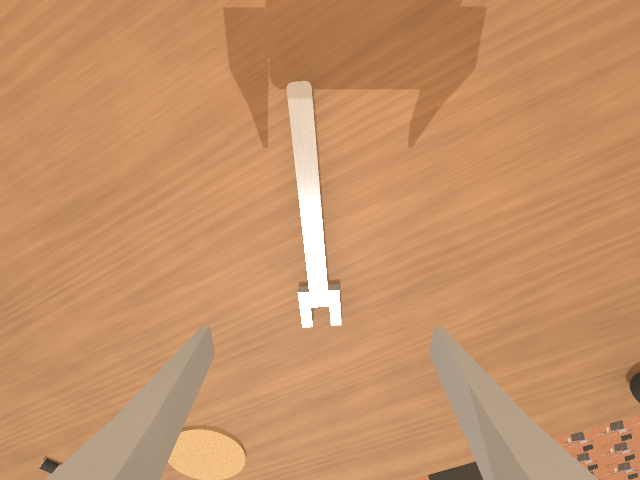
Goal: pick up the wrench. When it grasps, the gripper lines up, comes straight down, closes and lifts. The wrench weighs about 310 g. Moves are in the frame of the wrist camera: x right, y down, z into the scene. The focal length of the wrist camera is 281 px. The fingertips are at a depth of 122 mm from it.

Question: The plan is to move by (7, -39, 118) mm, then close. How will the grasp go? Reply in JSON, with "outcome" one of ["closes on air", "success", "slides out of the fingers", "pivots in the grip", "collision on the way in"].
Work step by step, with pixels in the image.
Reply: Open fingertips: (273, 245) and (385, 245)
Their height above the table: 6 mm
Way in: clear.
The fingers overlap it by 5 mm from their tips.
Width at the pads: 18 mm
Once gripped, the pads press on it head-on.
Weight: about 310 g
Center of mass: (313, 233), 10 mm horizontally from the middle of where it's gripped
The pads can hold that.
Answer: {"outcome": "success"}

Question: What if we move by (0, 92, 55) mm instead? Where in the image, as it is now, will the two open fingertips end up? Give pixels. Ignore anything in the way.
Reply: (245, 454) and (396, 455)

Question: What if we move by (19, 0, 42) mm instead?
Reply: (272, 314) and (435, 314)
